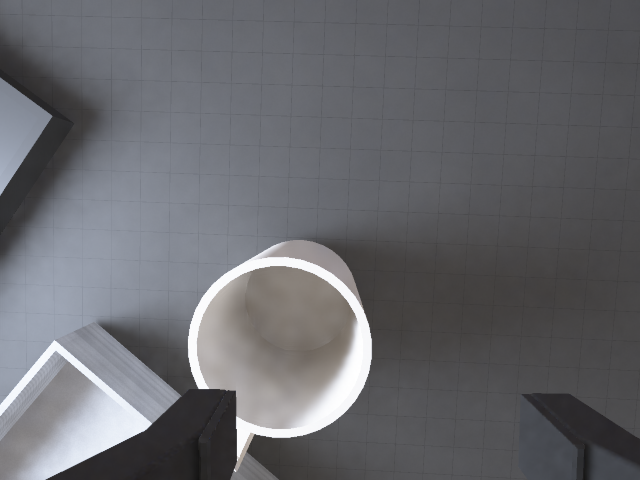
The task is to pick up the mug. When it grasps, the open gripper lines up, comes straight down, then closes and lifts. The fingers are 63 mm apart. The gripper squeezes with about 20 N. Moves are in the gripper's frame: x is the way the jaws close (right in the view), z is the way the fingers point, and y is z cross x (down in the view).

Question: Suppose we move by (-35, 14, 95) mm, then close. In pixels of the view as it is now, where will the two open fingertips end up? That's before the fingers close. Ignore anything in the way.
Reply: (209, 345) and (345, 346)

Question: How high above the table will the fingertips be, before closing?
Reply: 70 mm

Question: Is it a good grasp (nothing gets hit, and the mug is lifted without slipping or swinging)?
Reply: No

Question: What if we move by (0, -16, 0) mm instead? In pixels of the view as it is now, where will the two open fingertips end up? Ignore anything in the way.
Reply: (236, 358) and (520, 361)

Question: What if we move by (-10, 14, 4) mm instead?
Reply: (201, 474) and (466, 479)
